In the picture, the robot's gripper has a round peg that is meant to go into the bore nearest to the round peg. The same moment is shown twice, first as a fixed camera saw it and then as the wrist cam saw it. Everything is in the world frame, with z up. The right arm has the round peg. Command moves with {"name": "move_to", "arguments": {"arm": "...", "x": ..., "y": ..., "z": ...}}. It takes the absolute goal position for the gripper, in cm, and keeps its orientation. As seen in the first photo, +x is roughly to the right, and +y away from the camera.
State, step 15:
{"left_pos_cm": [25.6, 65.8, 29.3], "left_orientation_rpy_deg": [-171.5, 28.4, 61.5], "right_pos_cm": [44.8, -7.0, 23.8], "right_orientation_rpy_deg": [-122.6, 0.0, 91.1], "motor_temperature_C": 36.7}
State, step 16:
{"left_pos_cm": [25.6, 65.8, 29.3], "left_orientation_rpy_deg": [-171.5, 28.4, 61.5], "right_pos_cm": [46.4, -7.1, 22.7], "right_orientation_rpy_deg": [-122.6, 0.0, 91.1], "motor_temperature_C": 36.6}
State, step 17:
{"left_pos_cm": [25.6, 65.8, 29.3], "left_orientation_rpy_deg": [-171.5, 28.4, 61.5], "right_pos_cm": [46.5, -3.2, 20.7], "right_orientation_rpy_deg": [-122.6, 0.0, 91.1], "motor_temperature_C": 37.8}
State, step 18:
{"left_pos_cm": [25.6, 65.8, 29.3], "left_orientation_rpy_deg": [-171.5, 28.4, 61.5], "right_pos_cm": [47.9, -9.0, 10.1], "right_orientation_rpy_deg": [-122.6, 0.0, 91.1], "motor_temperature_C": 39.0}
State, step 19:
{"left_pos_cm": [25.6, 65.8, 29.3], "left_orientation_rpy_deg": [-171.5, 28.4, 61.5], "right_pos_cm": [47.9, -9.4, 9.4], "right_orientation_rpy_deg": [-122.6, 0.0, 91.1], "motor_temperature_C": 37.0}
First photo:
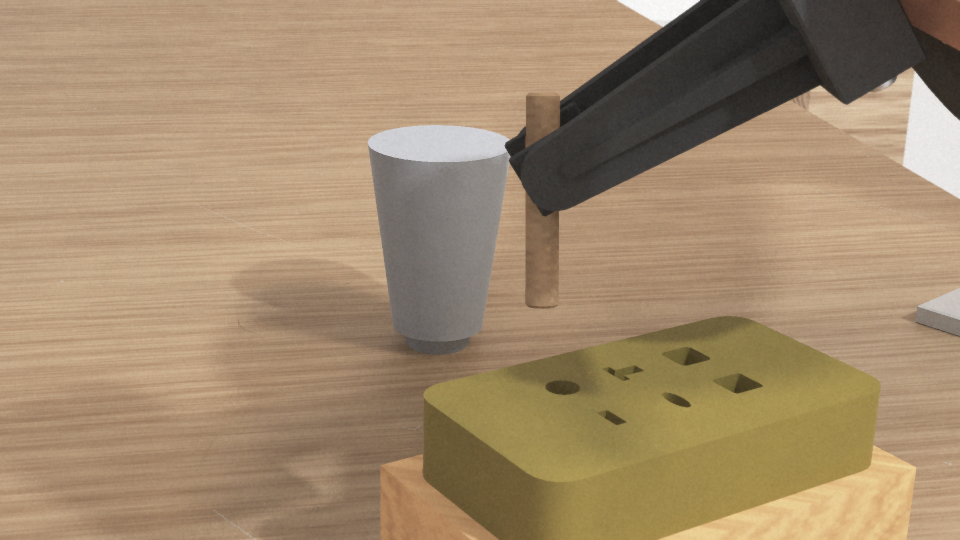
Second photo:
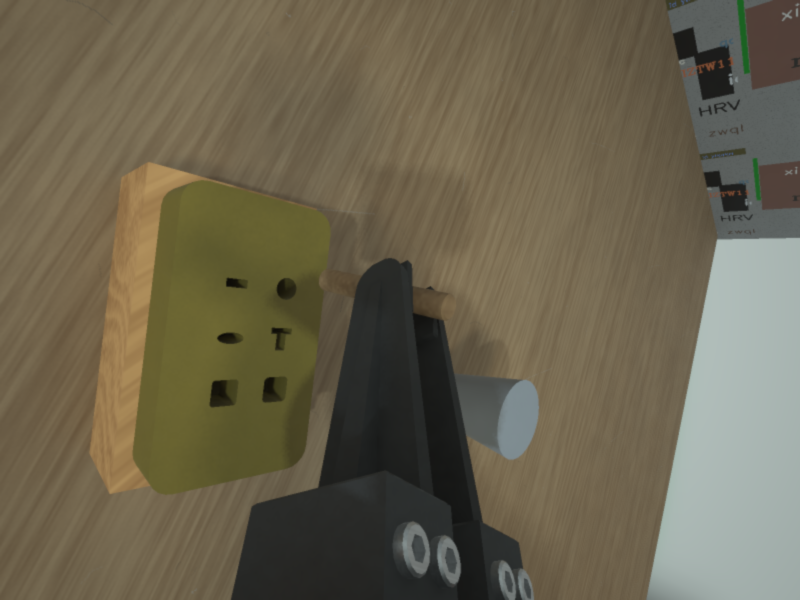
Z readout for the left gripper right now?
29.3

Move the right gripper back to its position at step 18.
{"name": "move_to", "arguments": {"arm": "right", "x": 47.9, "y": -9.0, "z": 10.1}}

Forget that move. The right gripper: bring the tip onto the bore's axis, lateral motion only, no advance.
{"name": "move_to", "arguments": {"arm": "right", "x": 48.4, "y": -9.4, "z": 9.4}}

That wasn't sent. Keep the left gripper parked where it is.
{"name": "move_to", "arguments": {"arm": "left", "x": 25.6, "y": 65.8, "z": 29.3}}

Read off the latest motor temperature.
37.0 C
